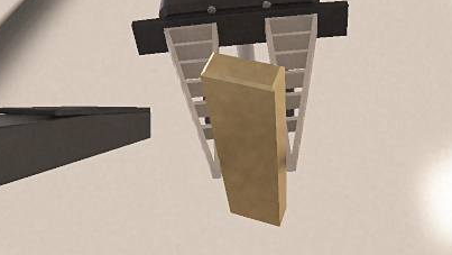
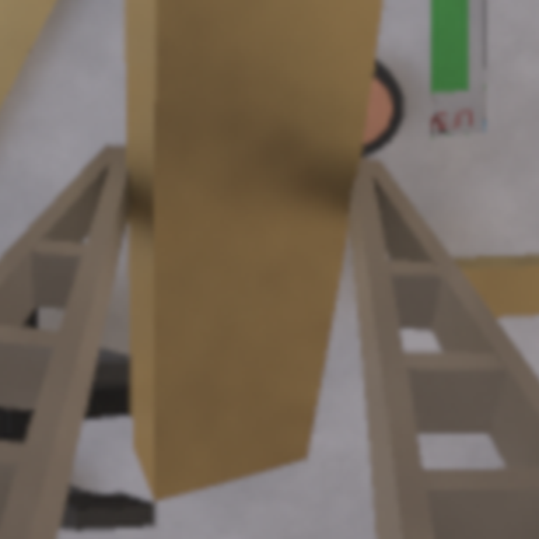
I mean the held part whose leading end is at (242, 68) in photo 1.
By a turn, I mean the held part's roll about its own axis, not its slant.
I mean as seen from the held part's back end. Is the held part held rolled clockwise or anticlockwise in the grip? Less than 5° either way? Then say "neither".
Anticlockwise
